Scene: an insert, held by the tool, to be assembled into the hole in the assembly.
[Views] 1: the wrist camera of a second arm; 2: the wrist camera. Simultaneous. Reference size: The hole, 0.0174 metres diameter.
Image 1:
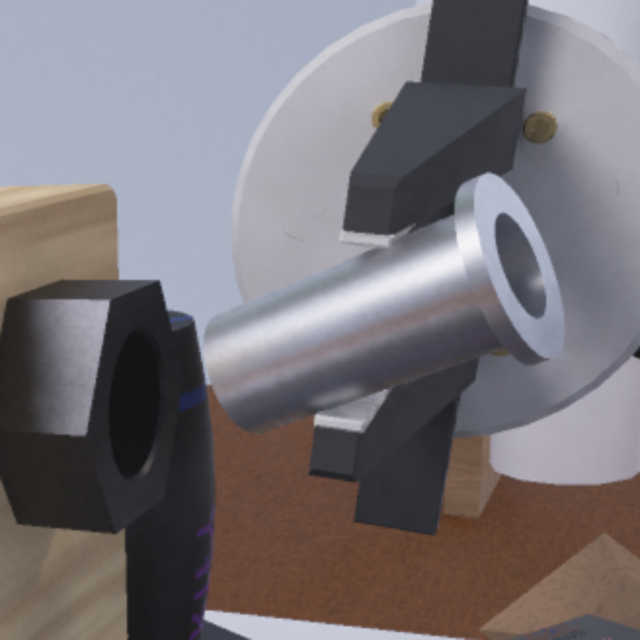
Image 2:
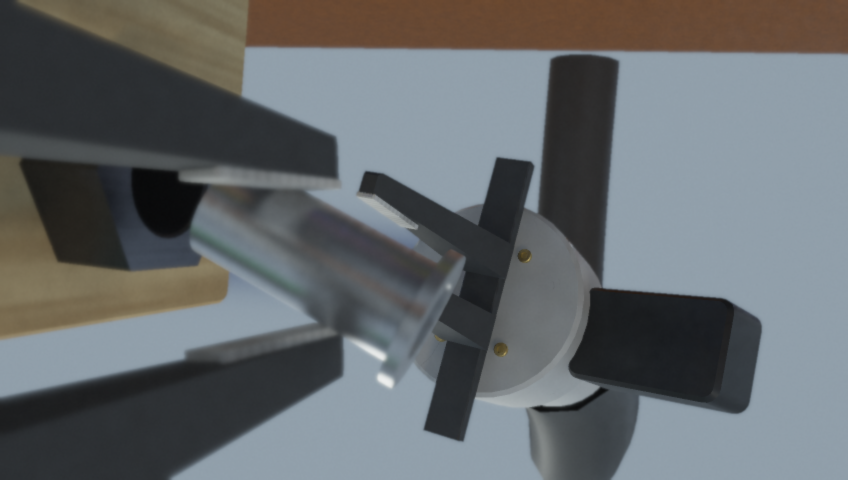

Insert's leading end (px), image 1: [240, 373]
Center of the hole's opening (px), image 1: [138, 405]
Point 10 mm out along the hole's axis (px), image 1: [219, 409]
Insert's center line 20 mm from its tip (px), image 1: [399, 312]
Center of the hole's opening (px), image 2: [172, 177]
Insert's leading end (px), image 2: [223, 206]
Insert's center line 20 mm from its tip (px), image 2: [344, 274]
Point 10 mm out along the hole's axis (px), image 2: [230, 181]
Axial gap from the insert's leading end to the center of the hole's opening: 11.3 mm
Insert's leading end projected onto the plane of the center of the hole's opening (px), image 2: [156, 200]
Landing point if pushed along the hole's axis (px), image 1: [148, 370]
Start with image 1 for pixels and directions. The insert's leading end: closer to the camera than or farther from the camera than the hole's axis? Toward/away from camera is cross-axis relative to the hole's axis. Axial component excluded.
Farther
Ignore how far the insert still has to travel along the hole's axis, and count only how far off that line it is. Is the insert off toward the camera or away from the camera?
away from the camera
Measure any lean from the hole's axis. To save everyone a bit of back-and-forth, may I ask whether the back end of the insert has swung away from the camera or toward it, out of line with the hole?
Toward
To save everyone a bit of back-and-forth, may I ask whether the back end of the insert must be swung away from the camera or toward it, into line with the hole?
Away
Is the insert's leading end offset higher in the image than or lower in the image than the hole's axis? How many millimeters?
4.2 mm higher
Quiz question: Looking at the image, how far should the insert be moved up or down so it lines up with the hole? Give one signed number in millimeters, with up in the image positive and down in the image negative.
-4.2 mm
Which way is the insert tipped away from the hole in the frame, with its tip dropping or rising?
dropping
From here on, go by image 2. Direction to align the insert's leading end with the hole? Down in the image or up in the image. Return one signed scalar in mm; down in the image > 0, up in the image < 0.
-3.6
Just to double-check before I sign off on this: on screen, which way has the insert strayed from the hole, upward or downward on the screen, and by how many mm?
Downward, 3.6 mm
